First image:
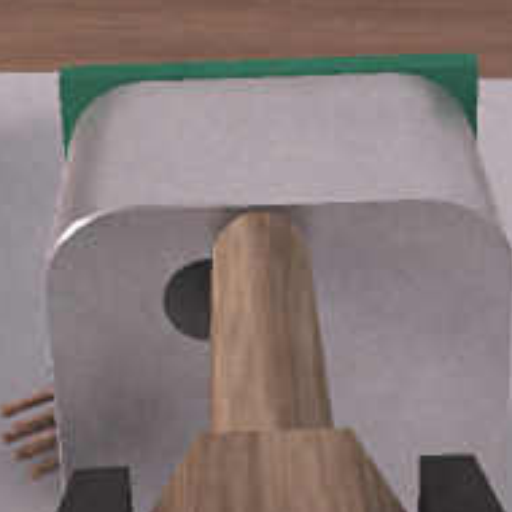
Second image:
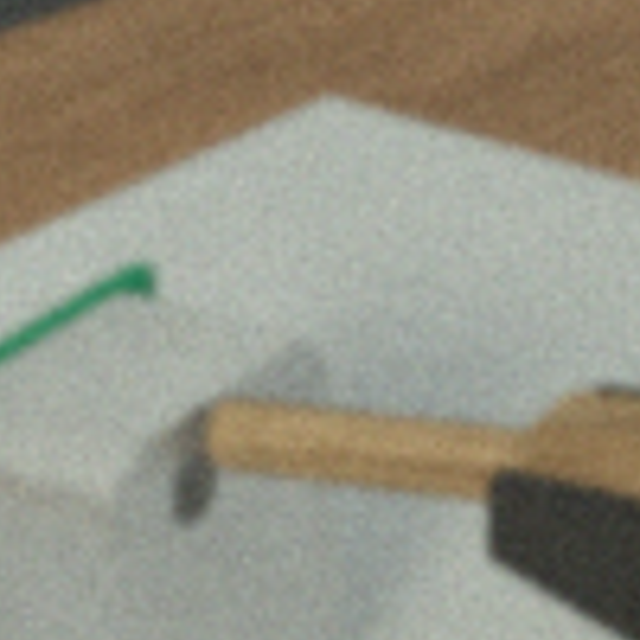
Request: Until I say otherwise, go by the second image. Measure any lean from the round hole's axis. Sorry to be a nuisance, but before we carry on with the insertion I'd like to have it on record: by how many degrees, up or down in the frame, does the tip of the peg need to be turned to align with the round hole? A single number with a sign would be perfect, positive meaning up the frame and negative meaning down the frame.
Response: +7°
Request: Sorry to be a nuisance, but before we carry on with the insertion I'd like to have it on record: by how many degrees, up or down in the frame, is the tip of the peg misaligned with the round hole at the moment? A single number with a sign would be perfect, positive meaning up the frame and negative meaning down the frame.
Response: -7°
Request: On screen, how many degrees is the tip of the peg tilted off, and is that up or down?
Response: 7°, down
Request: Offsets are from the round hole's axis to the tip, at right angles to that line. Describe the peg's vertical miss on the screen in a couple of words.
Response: Too far up
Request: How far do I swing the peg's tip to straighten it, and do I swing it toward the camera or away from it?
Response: 5°, toward the camera
